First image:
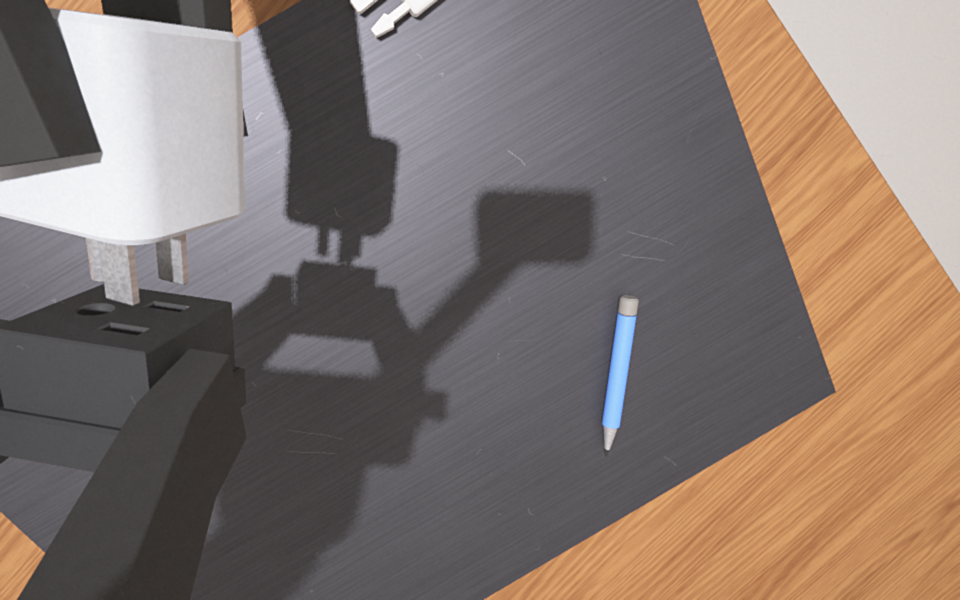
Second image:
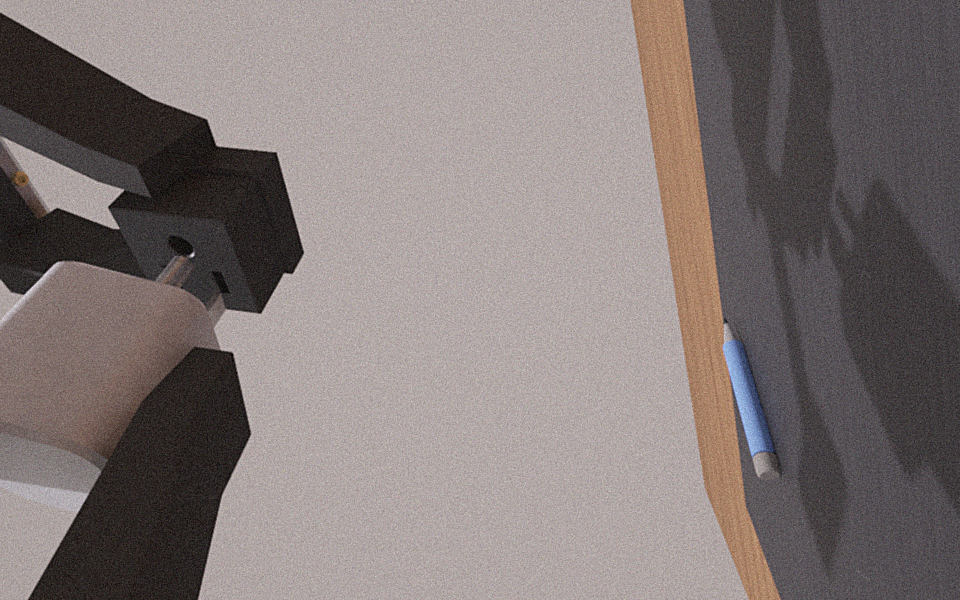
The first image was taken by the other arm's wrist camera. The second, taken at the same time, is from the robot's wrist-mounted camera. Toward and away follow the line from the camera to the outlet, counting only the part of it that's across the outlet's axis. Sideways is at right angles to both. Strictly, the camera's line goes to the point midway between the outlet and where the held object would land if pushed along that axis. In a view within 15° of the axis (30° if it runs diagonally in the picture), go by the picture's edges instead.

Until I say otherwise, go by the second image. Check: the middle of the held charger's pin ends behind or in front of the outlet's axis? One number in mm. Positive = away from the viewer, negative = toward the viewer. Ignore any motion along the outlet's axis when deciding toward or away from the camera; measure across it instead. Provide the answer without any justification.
-2.5
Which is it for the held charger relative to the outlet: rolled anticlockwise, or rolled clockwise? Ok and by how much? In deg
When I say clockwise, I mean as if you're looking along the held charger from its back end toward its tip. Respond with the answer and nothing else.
9° clockwise
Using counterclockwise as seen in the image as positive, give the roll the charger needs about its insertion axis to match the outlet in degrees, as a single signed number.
9
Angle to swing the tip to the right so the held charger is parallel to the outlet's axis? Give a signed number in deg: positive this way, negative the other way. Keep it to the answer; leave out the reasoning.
0
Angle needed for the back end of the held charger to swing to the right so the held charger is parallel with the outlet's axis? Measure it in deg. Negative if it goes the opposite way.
0
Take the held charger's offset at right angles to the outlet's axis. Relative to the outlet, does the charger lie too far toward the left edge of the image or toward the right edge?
It lies too far toward the right edge.
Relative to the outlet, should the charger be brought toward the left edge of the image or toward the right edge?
It should be brought toward the left edge.
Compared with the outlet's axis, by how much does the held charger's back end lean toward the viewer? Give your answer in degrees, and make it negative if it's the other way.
-3
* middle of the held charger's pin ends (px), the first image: (128, 285)
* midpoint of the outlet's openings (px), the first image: (122, 313)
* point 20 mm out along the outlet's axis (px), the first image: (110, 214)
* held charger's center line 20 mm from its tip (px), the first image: (118, 187)
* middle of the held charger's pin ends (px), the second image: (190, 279)
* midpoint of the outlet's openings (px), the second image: (188, 265)
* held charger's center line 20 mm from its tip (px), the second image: (141, 346)
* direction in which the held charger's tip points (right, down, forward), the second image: [0.19, -0.73, 0.65]
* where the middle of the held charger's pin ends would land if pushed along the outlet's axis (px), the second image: (200, 265)
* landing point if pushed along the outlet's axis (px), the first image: (131, 307)
